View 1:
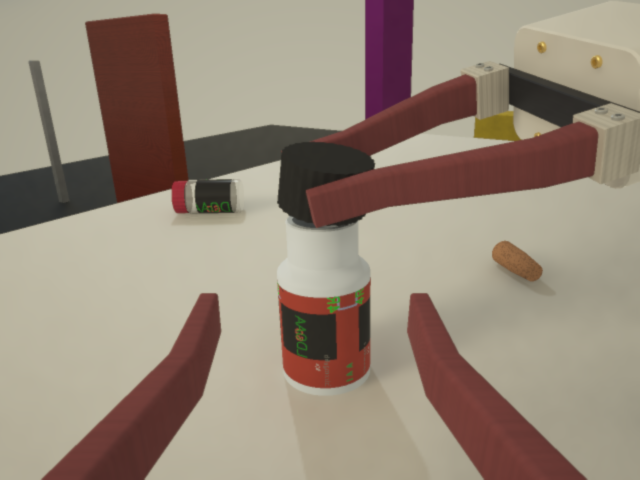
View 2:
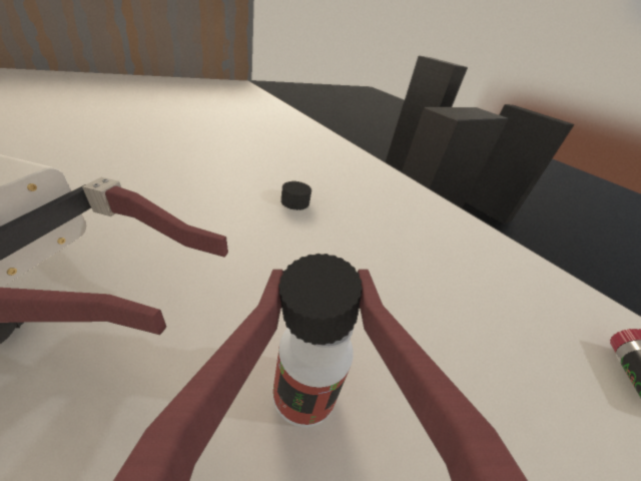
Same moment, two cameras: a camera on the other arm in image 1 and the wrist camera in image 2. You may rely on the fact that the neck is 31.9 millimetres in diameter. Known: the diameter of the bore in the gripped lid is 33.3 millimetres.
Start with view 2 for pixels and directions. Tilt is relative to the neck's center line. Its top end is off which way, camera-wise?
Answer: Toward the camera.
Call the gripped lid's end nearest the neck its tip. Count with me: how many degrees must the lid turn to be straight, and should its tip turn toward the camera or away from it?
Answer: 8 degrees, toward the camera.
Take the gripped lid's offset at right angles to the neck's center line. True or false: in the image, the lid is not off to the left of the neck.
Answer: False
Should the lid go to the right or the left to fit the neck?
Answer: It should go to the right.
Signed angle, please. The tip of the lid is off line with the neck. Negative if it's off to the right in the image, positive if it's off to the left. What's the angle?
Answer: -8°
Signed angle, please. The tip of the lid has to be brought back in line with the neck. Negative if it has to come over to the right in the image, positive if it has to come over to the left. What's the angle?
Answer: 8°
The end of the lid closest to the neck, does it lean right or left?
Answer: It leans right.
